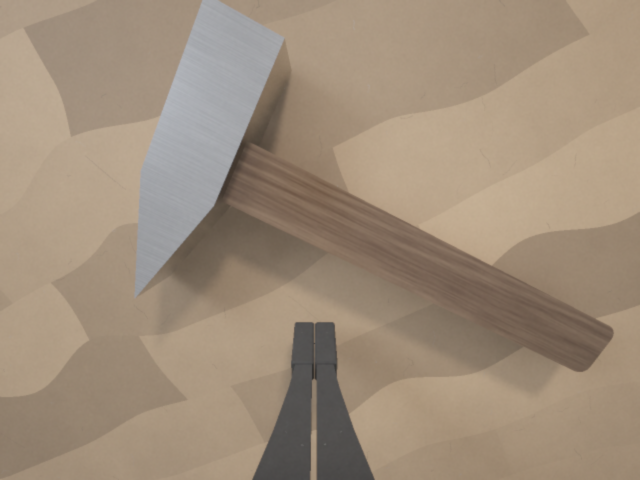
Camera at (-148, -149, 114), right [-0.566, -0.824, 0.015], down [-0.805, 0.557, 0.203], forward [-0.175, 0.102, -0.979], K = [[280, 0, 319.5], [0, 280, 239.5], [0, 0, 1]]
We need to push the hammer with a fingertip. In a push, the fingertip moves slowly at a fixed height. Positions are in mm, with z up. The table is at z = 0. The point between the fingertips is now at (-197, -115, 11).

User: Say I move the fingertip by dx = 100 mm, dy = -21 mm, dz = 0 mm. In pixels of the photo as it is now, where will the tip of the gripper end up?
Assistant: (195, 73)

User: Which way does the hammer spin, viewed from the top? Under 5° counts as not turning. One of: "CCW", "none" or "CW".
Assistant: CCW

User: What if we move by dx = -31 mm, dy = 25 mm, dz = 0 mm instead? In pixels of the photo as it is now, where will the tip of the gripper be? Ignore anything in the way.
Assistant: (308, 414)

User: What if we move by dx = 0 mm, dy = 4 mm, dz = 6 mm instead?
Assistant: (305, 343)
